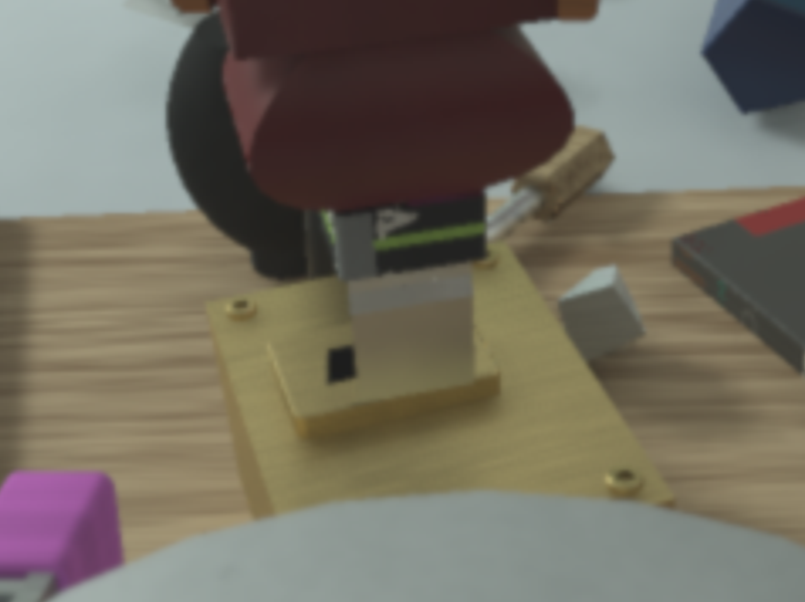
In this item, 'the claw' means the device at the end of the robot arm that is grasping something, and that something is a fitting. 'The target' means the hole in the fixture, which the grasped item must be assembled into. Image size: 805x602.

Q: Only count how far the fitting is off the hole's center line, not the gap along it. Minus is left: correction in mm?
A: -4.3 mm
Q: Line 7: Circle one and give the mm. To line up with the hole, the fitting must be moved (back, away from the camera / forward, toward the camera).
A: Back, away from the camera, 20.6 mm
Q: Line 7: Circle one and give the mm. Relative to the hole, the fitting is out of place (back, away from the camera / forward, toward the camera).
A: Forward, toward the camera, 20.6 mm
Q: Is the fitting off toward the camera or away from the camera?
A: toward the camera
